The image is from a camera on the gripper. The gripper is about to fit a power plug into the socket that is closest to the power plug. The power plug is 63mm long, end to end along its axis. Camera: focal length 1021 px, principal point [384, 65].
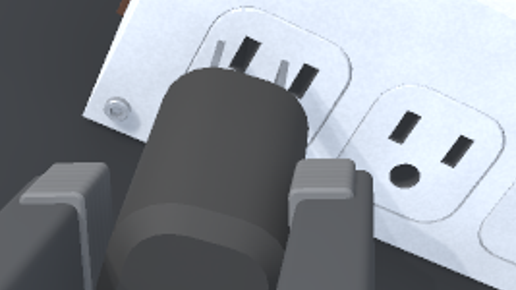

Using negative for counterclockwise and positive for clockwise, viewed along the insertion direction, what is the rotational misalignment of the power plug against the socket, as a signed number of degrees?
-9.7°
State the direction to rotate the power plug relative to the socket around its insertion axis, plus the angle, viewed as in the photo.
clockwise, 9.7°
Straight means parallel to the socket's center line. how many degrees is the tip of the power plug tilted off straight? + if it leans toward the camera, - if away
-4.1°
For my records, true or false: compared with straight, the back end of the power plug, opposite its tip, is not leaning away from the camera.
True
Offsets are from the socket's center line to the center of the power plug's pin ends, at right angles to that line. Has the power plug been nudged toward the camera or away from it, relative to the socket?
Toward it
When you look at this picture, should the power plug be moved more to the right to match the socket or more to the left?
right
